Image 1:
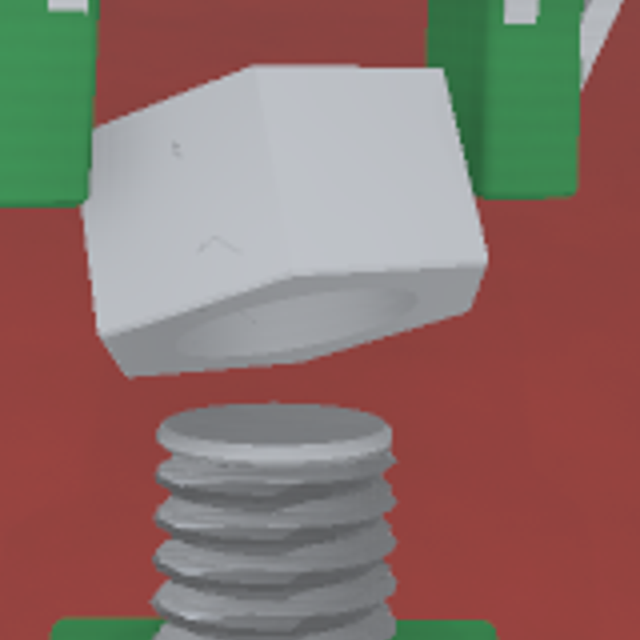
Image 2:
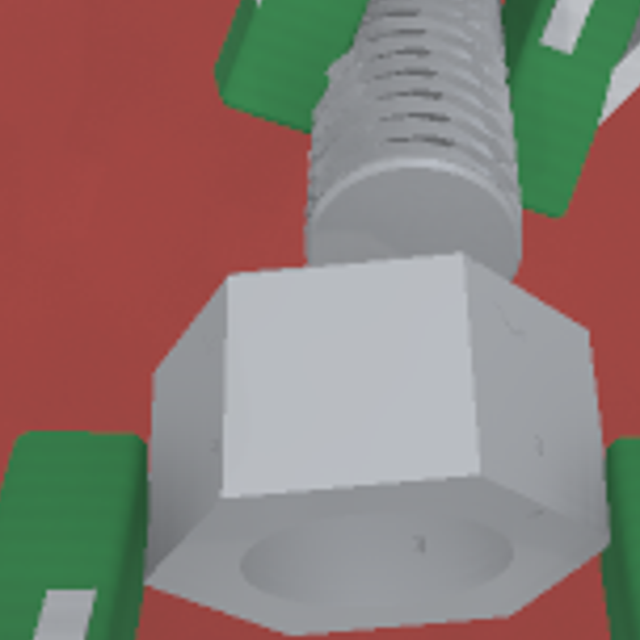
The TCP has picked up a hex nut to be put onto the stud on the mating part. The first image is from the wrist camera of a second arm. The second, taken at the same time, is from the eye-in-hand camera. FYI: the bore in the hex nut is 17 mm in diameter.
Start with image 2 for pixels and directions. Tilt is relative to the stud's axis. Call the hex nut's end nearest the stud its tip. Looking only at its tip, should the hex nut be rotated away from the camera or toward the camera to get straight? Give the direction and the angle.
Away from the camera, 21.3°
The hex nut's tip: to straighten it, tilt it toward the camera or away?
Away, by 21.3°.
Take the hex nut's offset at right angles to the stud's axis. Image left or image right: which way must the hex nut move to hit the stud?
Image right
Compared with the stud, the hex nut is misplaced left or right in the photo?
Left
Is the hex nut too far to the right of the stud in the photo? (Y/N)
N
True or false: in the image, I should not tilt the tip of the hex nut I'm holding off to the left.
True
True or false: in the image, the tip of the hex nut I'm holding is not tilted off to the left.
False
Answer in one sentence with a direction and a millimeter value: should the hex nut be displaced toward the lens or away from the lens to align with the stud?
It should be displaced 3.3 mm toward the lens.
